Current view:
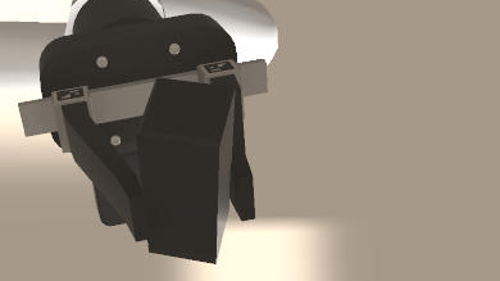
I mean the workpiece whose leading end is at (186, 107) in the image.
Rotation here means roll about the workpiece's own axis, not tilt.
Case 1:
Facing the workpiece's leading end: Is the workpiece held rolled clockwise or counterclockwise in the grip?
Clockwise
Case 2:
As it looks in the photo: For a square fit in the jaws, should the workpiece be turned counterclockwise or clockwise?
Counterclockwise
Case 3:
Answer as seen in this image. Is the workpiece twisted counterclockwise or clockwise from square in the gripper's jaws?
Clockwise
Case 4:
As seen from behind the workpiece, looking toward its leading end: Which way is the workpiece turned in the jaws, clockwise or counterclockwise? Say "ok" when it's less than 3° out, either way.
Counterclockwise
